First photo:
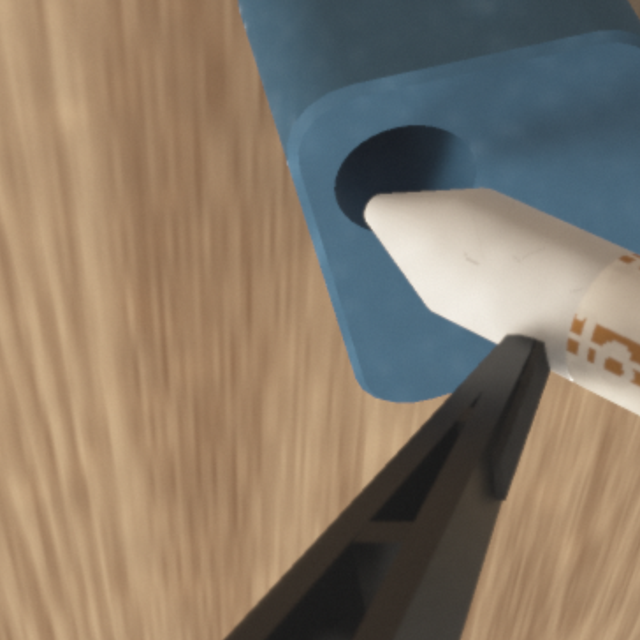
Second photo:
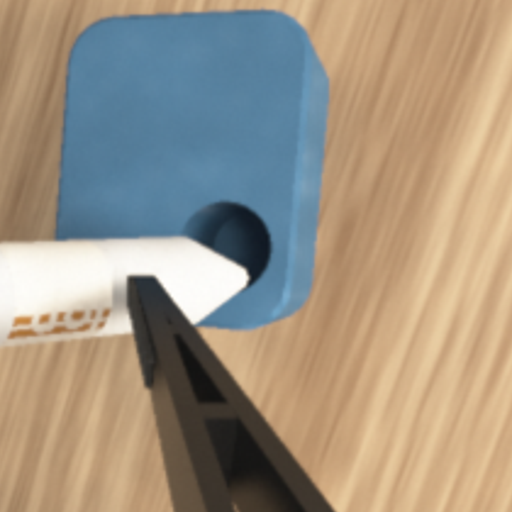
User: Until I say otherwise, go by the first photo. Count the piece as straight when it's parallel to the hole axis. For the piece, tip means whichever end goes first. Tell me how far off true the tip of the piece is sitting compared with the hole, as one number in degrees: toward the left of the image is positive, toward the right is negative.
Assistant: 33.7°

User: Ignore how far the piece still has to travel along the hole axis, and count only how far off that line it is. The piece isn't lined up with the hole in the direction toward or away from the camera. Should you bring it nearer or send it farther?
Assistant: Farther

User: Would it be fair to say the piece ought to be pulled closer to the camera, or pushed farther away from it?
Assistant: pushed

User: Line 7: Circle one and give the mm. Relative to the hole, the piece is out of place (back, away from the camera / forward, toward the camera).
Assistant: Forward, toward the camera, 7.2 mm

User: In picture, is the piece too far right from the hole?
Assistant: No

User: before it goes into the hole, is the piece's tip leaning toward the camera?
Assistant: no

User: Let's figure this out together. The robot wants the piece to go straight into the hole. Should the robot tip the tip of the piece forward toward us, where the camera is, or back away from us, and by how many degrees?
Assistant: Forward toward us, 2.6 degrees.
